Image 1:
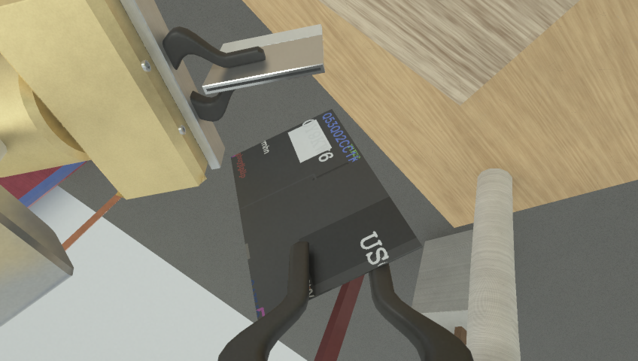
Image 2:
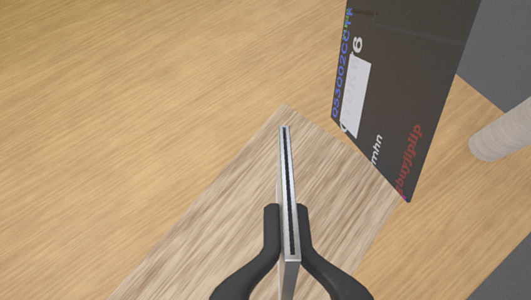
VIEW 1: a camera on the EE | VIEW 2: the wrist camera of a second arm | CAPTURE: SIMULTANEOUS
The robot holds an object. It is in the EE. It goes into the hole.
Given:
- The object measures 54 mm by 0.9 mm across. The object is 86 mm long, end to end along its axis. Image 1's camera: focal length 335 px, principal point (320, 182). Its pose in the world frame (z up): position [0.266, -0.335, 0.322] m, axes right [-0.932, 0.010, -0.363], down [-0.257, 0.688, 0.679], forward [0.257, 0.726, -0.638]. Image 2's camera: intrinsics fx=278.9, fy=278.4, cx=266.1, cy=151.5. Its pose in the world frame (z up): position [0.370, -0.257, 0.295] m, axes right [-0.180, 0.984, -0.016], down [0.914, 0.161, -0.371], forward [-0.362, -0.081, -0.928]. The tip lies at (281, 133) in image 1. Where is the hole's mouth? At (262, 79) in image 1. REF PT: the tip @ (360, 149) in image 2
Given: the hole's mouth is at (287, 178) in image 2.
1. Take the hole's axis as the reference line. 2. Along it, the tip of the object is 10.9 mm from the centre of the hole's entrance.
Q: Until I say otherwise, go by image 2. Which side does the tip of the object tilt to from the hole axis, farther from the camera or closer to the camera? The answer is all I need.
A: closer
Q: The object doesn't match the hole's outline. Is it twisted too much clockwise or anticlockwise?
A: anticlockwise
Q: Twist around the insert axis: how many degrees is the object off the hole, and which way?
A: 8°, counterclockwise
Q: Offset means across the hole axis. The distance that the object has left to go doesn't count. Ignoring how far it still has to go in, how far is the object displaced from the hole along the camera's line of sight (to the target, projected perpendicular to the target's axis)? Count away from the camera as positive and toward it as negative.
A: +10.0 mm
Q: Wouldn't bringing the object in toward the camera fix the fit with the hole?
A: Yes
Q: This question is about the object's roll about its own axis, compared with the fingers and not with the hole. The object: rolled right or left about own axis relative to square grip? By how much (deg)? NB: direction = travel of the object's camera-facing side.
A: right, 20°
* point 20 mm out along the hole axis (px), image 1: (257, 102)
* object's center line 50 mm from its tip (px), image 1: (308, 203)
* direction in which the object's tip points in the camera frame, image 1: [-0.29, -0.63, 0.72]
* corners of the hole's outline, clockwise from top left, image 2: (282, 128), (285, 128), (295, 251), (290, 251)
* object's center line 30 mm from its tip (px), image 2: (380, 54)
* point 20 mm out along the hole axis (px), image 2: (291, 136)
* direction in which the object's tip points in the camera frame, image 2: [-0.02, 0.87, 0.50]
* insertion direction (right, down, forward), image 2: [0.00, 0.70, 0.72]
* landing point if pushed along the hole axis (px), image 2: (352, 171)
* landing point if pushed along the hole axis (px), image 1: (282, 121)
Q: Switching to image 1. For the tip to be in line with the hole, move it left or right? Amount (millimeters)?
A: left, 12.7 mm
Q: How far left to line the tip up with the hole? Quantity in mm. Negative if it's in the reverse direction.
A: 12.7
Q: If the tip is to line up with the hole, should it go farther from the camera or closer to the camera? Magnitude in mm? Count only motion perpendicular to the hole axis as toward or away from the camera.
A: closer, 19.9 mm
